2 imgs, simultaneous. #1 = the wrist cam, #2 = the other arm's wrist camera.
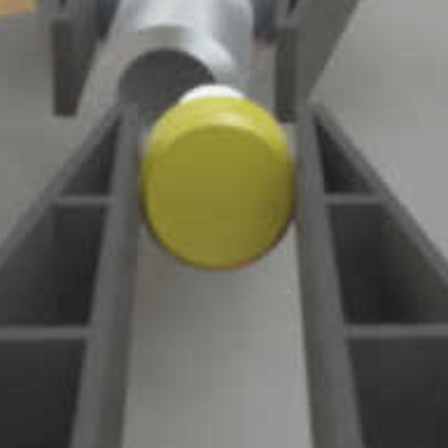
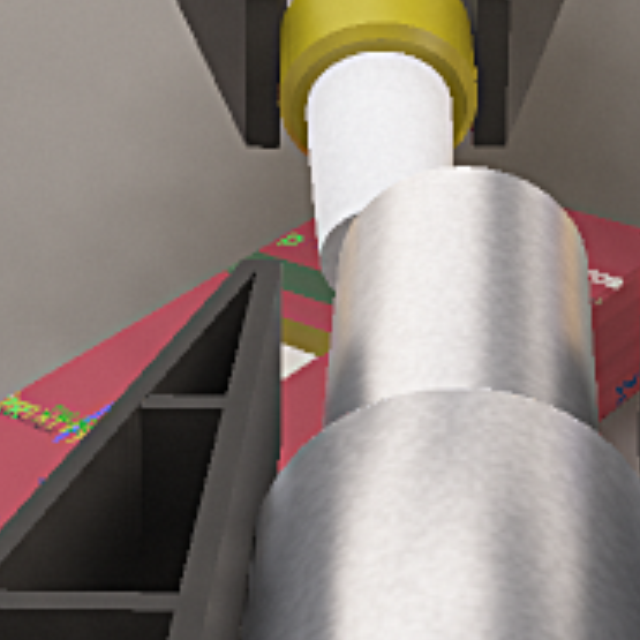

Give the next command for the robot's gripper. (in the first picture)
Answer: Swing the held piece's rear end 3 degrees left and 10 degrees away from the camera, pivoting on its leading end. Move the held piece 6.3 mm left and 0.8 mm toward the camera. Then push it straight in.

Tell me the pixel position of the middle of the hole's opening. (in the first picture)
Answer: [167, 97]

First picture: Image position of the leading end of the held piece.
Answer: [213, 128]

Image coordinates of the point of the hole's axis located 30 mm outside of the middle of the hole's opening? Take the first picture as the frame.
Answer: [144, 200]

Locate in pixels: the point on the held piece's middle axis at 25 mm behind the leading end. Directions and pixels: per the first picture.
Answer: [217, 182]

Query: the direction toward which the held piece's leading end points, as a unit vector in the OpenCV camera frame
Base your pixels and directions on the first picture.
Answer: [-0.05, -0.05, 1.00]

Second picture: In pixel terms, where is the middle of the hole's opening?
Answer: [463, 275]

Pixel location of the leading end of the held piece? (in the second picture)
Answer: [386, 257]

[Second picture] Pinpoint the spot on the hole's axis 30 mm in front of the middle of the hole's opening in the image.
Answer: [466, 86]

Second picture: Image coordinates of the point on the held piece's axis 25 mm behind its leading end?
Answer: [376, 64]

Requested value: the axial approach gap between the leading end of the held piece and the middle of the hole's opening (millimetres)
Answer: 5.2 mm

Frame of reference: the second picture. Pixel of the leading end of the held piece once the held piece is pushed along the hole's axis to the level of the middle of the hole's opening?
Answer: [384, 294]

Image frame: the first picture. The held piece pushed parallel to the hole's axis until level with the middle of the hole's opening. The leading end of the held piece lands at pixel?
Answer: [215, 112]
